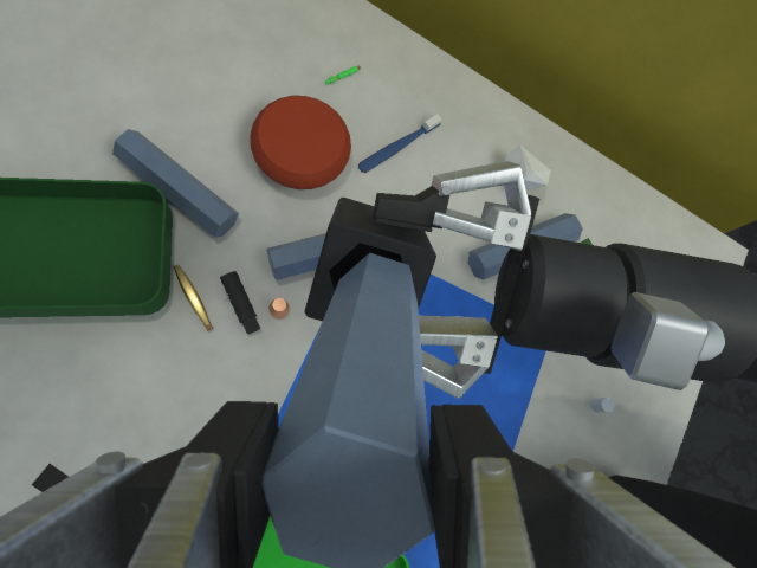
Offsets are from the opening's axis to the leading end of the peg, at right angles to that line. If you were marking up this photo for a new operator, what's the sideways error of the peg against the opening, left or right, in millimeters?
Right, 4.2 mm
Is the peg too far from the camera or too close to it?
Too far from the camera, by 3.1 mm.
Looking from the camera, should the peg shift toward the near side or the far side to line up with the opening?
Near side
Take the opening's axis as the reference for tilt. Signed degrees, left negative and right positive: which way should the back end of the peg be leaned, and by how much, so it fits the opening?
+3°
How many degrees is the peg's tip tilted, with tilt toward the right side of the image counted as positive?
3°
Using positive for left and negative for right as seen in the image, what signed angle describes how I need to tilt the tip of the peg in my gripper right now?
3°
